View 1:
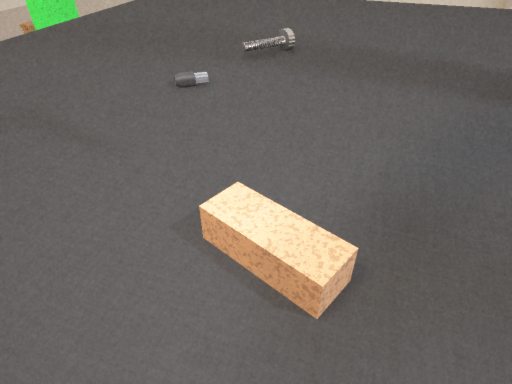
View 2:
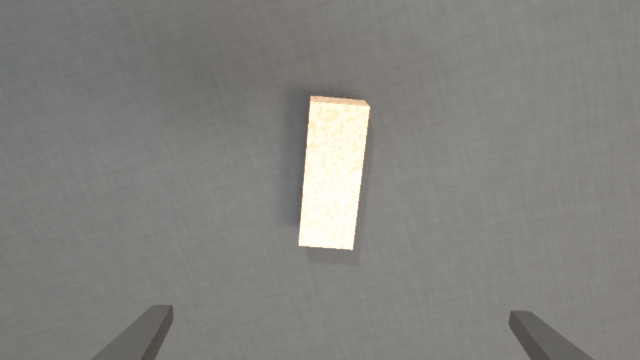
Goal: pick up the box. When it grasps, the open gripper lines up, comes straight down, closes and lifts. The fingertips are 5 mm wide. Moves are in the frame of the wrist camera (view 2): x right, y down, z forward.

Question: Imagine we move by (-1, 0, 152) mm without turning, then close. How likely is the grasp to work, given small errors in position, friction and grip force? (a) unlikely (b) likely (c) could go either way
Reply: c
